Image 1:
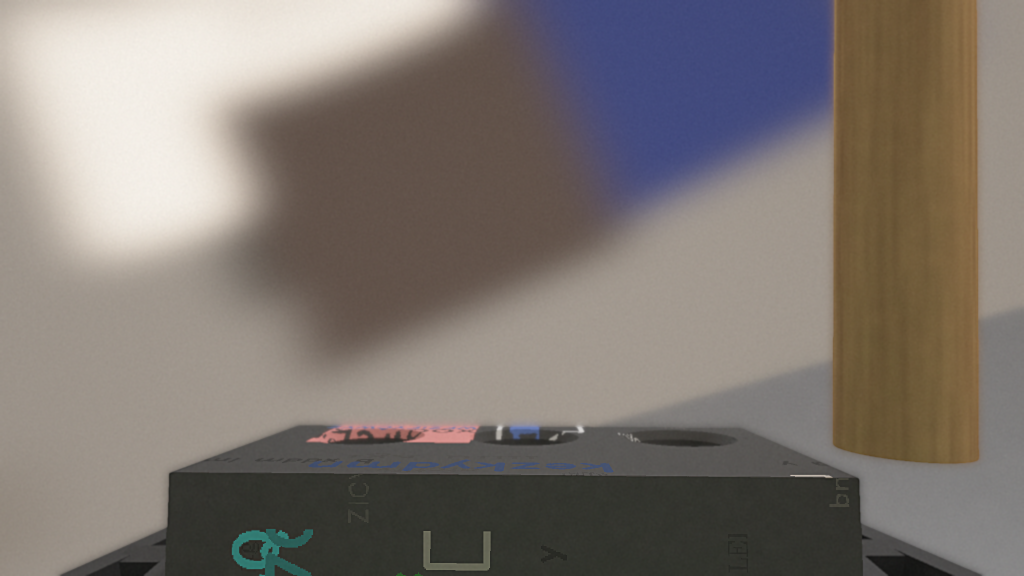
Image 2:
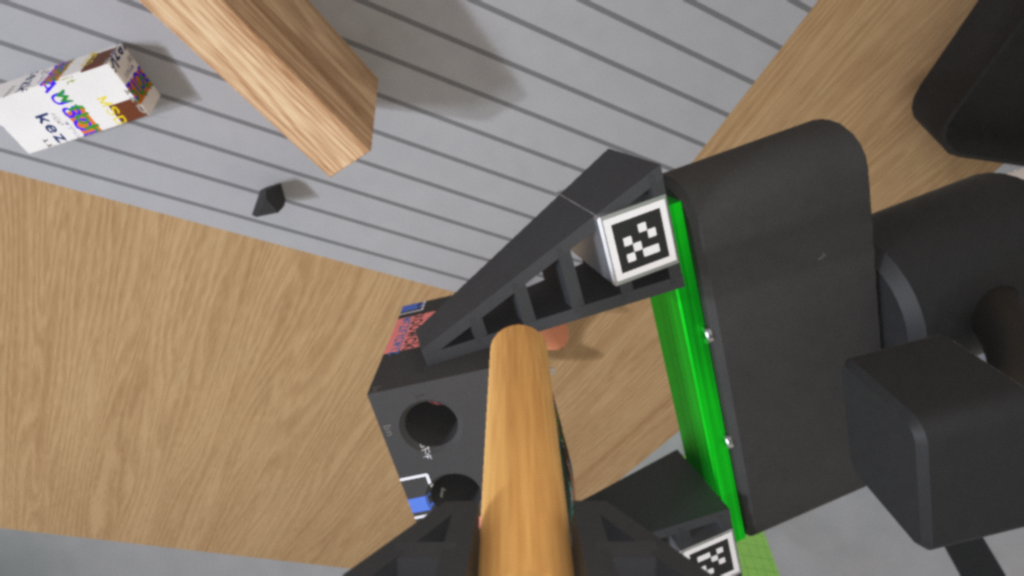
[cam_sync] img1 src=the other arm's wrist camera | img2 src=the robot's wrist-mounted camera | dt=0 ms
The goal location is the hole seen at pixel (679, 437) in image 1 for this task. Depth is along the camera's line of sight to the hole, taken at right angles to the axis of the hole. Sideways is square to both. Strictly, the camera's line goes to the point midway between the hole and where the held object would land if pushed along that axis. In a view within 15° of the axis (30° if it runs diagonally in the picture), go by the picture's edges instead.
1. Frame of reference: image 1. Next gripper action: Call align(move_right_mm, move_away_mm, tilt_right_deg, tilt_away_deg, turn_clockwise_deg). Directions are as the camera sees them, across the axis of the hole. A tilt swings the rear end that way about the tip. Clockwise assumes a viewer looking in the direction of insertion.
align(-23.5, 18.4, -2, 1, 0)
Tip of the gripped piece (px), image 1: (902, 450)
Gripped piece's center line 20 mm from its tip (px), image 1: (902, 246)
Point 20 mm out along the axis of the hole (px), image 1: (677, 290)
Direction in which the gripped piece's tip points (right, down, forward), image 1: [-0.02, 1.00, -0.04]
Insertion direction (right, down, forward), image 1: [0.00, 1.00, -0.06]
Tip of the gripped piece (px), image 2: (518, 350)
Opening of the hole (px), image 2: (430, 427)
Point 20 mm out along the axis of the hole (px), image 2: (418, 482)
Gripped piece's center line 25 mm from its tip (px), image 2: (520, 411)
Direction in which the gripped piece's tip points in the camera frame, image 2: [-0.01, -0.36, 0.93]
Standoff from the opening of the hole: 2.6 mm
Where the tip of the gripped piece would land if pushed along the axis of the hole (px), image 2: (518, 345)
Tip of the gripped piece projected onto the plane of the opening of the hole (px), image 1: (903, 477)

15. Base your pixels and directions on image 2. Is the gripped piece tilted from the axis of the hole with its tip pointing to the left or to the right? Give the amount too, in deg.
1 degree left

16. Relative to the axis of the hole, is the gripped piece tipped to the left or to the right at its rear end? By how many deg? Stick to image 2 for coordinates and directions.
1 degree right

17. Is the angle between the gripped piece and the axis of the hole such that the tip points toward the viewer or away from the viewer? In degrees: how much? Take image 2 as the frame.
2 degrees away

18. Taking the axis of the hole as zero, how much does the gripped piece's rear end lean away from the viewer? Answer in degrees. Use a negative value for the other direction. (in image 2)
-2
